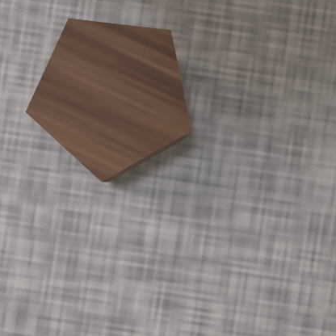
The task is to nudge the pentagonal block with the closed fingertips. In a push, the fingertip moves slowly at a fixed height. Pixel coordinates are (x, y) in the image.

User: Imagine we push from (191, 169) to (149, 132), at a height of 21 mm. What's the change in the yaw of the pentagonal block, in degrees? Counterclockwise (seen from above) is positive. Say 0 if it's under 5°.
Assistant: 0
